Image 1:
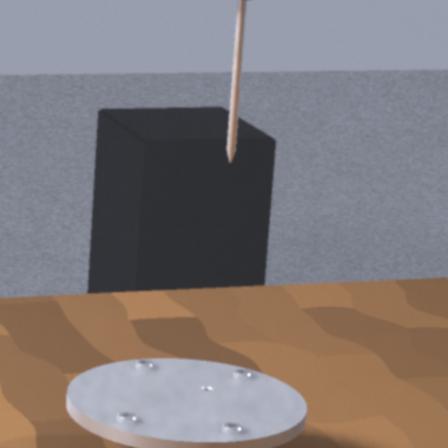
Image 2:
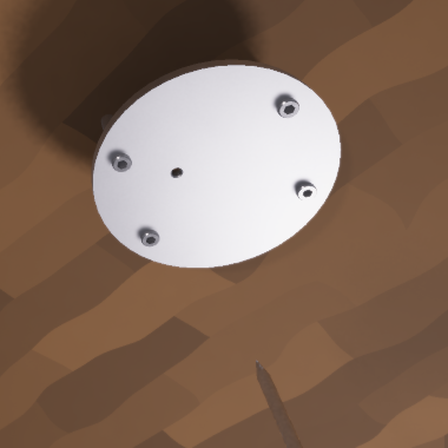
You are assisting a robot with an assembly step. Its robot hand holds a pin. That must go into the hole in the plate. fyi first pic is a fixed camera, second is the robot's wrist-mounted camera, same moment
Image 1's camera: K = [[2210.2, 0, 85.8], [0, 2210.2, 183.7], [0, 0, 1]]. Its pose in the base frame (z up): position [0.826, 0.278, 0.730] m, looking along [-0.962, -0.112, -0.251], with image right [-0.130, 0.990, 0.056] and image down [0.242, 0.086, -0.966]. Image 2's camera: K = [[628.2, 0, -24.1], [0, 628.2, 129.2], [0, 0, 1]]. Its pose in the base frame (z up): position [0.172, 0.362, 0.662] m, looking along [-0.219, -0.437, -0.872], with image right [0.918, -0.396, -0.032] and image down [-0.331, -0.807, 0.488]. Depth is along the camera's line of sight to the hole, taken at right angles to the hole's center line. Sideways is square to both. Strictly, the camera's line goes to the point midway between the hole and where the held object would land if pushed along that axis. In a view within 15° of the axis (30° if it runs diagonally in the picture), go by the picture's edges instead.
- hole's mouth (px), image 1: (206, 388)
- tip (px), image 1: (230, 162)
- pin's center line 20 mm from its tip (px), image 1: (235, 97)
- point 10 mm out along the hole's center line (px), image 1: (209, 358)
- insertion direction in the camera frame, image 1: [-0.06, 0.97, 0.25]
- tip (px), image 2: (256, 361)
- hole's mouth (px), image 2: (176, 172)
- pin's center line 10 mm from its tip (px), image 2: (275, 403)
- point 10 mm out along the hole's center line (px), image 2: (185, 191)
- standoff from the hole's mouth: 72.0 mm
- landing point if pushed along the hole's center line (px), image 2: (171, 168)
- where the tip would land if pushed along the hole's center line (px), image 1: (213, 388)
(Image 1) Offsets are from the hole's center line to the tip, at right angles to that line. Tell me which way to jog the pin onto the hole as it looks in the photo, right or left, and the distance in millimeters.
Left, 2.1 millimeters
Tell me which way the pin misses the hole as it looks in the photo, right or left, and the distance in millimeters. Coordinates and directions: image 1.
Right, 2.1 millimeters
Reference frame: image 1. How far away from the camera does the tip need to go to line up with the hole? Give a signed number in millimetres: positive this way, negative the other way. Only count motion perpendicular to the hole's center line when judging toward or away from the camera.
-0.9
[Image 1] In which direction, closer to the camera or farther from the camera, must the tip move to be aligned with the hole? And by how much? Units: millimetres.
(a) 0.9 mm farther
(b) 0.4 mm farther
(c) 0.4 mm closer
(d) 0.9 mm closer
d
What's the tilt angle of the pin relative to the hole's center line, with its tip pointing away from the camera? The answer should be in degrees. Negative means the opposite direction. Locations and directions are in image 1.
0.0
